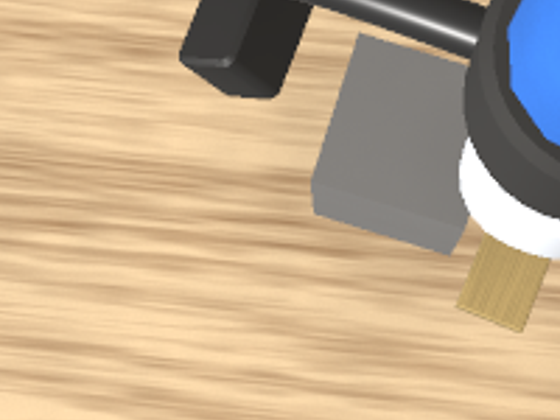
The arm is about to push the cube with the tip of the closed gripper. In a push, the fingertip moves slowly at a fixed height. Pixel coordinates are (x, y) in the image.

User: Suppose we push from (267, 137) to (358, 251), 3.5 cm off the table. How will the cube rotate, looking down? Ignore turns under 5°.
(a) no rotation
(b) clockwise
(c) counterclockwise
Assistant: c
